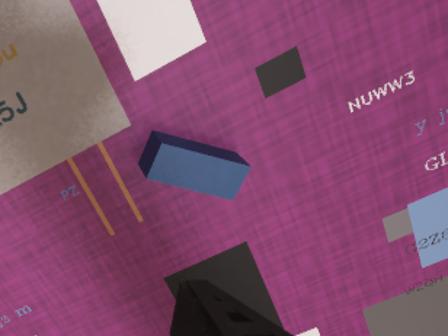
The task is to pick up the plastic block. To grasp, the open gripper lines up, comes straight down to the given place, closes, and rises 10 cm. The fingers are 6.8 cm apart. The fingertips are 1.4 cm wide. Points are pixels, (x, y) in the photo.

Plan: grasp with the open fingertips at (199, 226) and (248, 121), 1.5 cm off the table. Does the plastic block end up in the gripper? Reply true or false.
true
